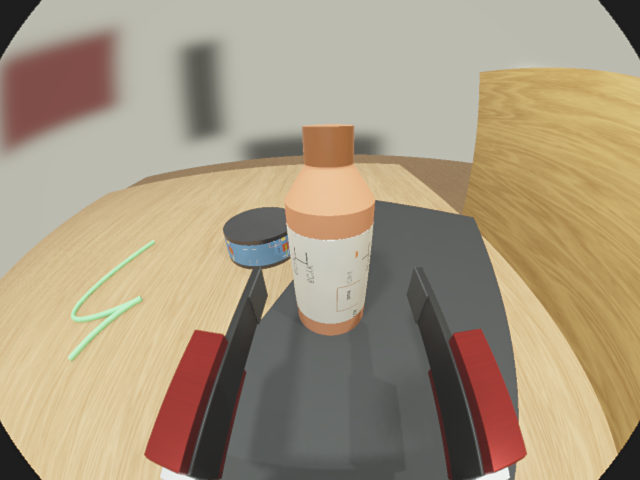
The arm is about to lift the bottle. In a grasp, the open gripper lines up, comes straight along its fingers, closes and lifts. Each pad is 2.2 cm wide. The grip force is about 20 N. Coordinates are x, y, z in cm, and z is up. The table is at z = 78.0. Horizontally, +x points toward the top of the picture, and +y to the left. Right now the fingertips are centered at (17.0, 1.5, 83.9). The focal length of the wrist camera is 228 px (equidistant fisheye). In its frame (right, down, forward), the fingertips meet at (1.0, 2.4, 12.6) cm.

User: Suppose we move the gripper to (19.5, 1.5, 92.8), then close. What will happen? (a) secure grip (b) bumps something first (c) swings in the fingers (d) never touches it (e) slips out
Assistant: e

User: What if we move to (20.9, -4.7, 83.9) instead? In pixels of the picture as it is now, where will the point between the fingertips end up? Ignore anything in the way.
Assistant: (417, 242)

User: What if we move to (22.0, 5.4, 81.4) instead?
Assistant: (285, 264)

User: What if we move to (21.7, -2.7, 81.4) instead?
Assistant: (386, 264)

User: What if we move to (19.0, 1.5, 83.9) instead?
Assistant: (337, 262)

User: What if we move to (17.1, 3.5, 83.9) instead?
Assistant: (303, 283)

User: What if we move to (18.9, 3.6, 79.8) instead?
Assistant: (307, 306)

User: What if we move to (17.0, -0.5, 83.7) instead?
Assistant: (372, 283)

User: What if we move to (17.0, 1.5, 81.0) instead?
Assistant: (337, 316)
